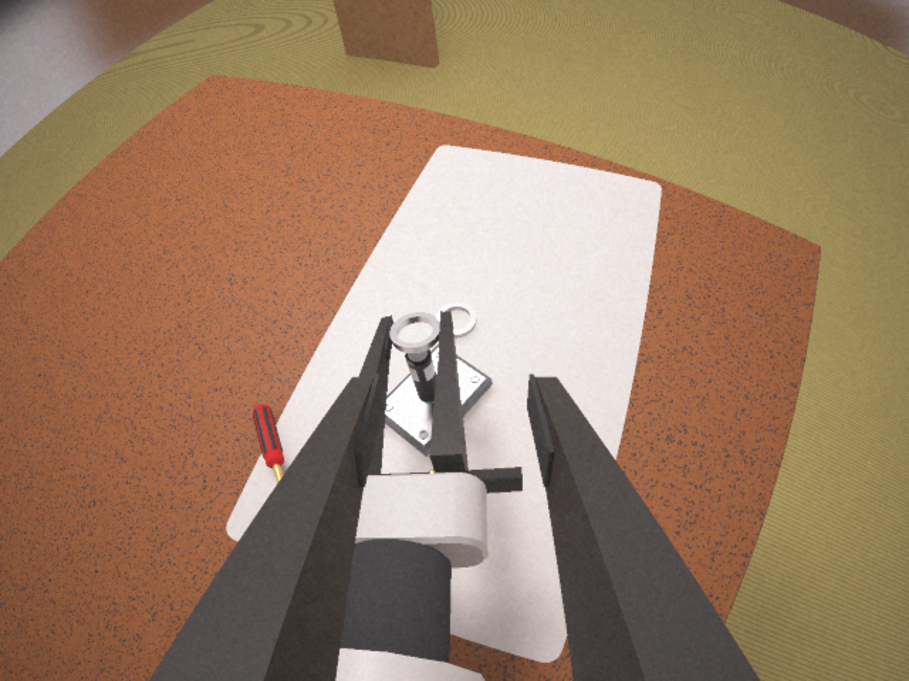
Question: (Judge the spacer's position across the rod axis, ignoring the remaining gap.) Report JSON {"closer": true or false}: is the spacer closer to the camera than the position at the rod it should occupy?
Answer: {"closer": false}
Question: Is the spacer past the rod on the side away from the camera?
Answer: Yes
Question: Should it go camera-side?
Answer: Yes.
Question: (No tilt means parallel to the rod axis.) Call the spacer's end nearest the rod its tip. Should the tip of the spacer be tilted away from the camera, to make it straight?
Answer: Yes
